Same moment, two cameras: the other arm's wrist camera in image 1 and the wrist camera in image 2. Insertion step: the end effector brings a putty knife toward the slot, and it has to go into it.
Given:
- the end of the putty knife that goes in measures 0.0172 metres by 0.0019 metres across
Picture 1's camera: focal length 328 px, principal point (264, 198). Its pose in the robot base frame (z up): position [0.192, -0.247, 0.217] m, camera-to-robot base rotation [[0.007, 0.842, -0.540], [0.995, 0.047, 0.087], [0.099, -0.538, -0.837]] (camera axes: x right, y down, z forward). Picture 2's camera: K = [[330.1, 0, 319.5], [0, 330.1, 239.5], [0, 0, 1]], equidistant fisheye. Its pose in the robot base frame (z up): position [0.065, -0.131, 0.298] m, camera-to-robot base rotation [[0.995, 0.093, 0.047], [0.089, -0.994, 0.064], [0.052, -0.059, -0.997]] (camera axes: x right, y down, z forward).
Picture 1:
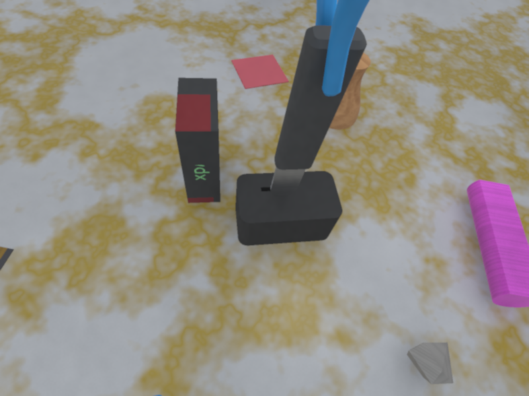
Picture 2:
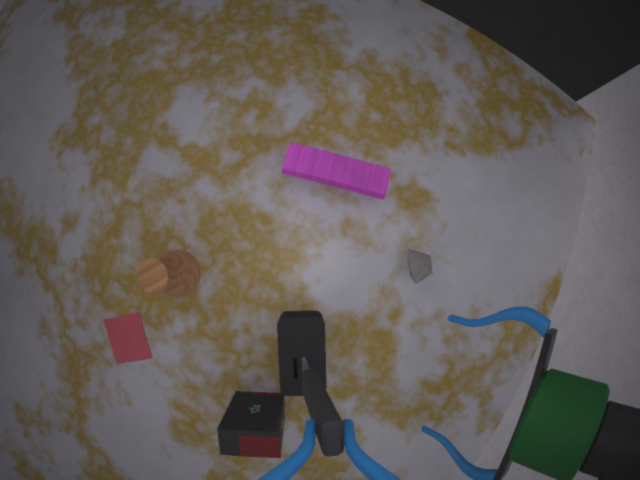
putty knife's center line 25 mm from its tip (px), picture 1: (287, 177)
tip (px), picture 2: (302, 364)
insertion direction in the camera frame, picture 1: [-0.10, 0.54, 0.84]
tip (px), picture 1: (281, 195)
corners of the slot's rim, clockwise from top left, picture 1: (260, 187), (287, 186), (288, 190), (261, 191)
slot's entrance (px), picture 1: (274, 188)
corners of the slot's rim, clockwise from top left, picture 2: (292, 357), (297, 357), (297, 378), (293, 378)
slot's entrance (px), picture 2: (295, 368)

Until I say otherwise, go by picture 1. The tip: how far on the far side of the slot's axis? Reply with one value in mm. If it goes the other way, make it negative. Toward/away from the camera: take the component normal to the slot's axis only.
-4.5

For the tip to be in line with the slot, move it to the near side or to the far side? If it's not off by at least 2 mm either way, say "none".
far side
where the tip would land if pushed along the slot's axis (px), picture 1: (281, 195)

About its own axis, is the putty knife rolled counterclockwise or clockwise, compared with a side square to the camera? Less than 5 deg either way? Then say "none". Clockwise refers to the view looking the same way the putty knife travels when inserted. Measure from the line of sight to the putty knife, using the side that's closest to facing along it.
counterclockwise
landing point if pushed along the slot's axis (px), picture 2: (302, 364)

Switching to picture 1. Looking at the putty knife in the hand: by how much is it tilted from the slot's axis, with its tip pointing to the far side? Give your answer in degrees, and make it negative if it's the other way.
6.4

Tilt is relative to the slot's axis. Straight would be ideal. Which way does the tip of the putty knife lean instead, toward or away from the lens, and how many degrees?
Away from the lens, 6.4°
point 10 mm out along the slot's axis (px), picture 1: (276, 180)

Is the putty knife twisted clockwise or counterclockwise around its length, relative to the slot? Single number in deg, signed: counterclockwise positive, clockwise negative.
-0.8
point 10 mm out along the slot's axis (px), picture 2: (295, 372)

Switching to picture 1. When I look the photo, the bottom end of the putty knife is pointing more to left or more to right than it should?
left

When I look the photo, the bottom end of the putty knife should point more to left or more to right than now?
right
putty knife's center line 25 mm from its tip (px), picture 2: (306, 374)
